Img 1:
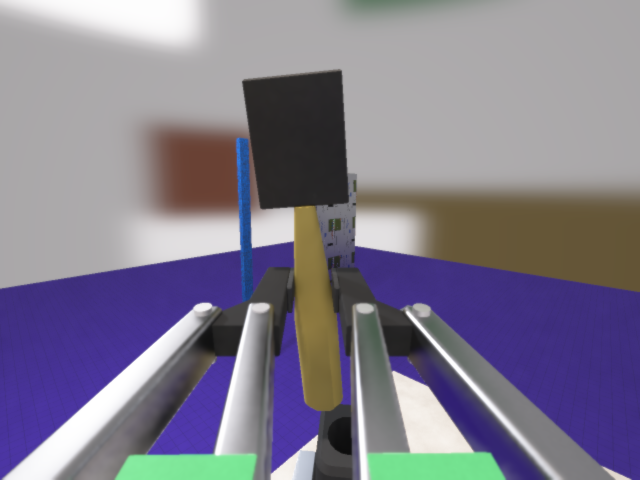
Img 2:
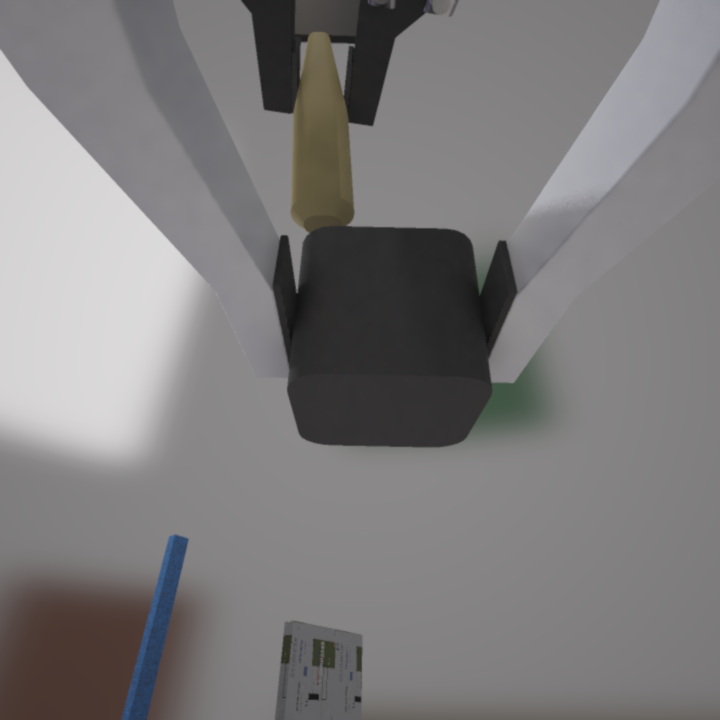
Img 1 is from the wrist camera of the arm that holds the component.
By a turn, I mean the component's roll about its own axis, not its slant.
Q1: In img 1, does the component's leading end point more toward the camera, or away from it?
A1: Away
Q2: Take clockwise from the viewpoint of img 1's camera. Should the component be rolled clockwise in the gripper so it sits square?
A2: No
